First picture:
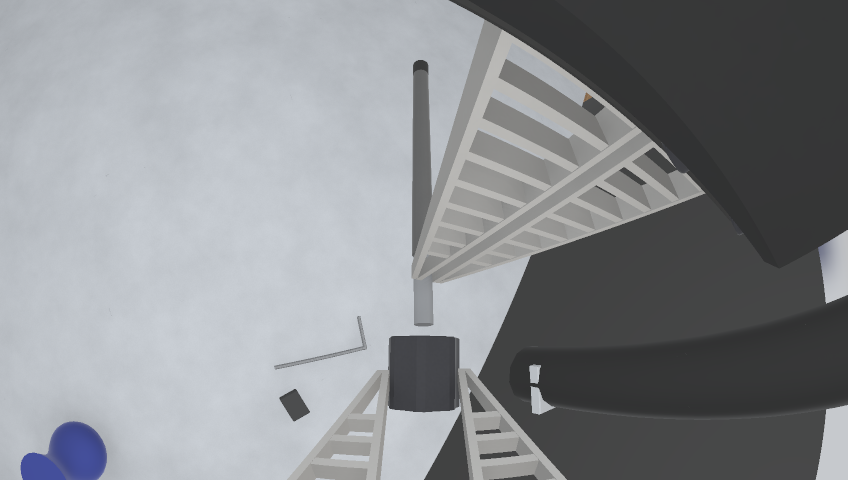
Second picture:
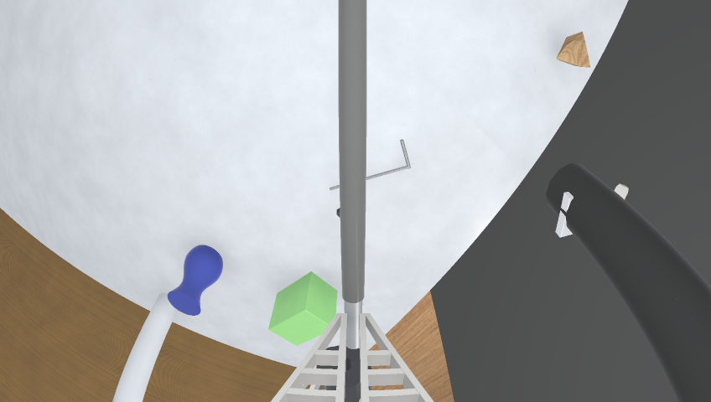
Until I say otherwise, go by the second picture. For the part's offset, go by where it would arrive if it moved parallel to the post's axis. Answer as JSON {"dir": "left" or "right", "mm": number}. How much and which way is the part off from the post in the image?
{"dir": "left", "mm": 4}
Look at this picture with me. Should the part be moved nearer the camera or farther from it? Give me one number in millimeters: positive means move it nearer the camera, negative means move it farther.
-6 mm
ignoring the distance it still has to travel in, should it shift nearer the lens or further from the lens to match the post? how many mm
further from the lens, 6 mm
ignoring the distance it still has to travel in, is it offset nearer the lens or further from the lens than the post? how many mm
nearer the lens, 6 mm
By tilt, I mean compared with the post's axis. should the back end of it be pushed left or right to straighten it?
left
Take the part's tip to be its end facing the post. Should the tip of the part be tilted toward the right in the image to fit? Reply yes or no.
yes
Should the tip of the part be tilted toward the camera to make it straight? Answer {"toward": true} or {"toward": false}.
{"toward": false}
